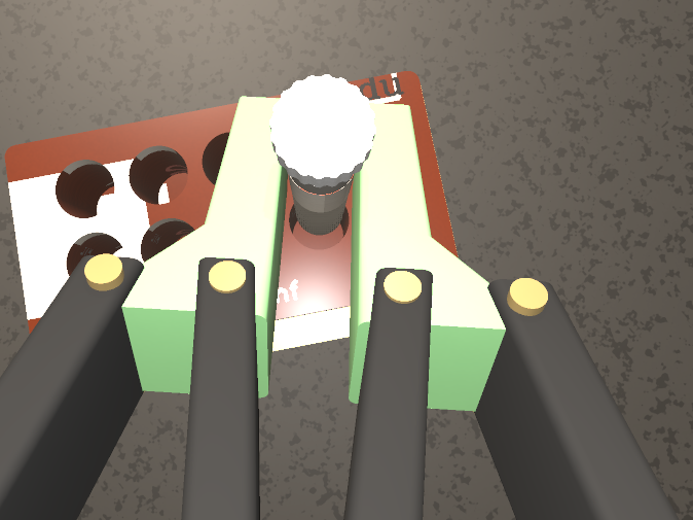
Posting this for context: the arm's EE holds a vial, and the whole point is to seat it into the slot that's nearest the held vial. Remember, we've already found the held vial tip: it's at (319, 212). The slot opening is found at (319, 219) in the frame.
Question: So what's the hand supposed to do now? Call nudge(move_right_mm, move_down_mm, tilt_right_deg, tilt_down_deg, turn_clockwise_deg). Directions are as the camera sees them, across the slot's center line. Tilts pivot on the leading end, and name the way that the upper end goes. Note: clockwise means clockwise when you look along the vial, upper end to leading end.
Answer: nudge(0.0, 0.8, 0, 0, 0)

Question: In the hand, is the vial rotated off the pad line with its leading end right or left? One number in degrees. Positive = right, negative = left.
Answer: 0
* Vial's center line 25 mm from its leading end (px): (320, 197)
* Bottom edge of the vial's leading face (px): (319, 233)
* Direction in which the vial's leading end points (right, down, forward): [0.02, 0.14, 0.99]

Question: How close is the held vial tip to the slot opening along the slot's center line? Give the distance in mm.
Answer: Hard to tell when looking along the axis: about 0 to 20 mm. A side view would settle it.
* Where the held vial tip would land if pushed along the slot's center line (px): (319, 216)
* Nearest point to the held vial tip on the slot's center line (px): (319, 215)
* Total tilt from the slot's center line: 0°
